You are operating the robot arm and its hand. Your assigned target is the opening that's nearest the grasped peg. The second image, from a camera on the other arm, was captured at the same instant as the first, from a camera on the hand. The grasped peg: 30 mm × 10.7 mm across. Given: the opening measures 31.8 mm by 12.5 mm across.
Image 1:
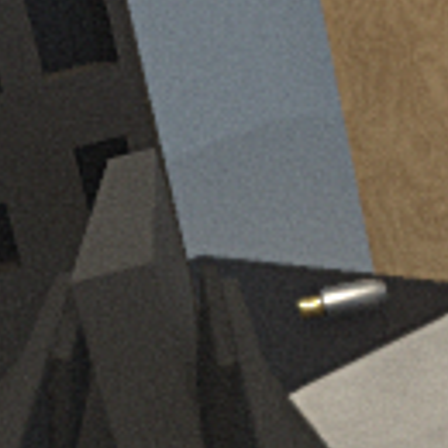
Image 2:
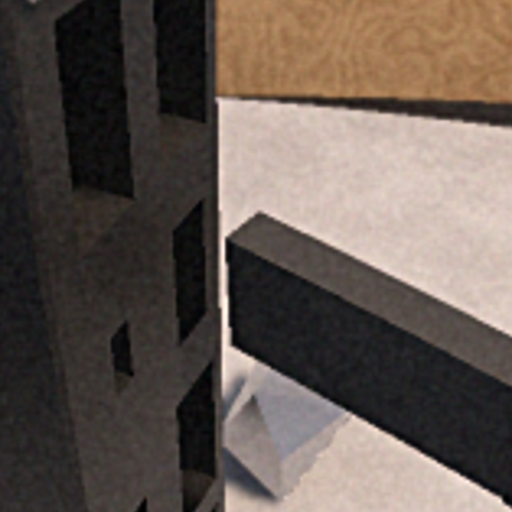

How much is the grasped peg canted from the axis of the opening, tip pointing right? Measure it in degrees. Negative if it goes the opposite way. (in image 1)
12
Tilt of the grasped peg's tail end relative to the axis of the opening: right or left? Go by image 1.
left
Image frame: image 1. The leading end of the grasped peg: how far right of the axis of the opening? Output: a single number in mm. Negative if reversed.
6.1
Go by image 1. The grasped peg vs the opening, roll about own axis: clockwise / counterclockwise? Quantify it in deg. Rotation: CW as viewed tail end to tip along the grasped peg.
counterclockwise, 2°
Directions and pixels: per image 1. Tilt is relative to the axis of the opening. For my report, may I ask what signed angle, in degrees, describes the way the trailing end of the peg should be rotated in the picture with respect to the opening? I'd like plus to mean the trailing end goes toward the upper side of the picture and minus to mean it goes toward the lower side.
+2°
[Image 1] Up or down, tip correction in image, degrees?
Down 2°
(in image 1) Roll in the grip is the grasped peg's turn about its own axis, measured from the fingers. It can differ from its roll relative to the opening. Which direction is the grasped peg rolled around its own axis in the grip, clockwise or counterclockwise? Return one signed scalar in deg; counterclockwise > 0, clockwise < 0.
17
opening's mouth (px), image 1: (115, 207)
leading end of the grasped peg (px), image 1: (149, 217)
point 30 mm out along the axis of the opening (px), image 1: (140, 232)
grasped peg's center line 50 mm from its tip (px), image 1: (146, 281)
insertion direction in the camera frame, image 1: [-0.22, -0.13, 0.97]
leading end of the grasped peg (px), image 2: (244, 280)
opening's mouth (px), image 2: (190, 274)
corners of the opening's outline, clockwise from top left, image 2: (203, 196), (206, 313), (178, 349), (172, 231)
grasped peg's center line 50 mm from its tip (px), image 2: (451, 389)
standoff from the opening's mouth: 9.3 mm
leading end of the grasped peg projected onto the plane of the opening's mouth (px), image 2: (204, 267)
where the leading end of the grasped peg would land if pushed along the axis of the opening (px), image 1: (141, 210)
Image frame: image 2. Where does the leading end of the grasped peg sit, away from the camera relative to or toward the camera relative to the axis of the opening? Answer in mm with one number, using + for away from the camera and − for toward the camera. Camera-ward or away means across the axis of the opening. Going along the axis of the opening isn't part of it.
5.7
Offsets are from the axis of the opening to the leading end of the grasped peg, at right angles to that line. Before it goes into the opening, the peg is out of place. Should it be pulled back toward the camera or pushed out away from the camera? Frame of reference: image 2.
Pulled back
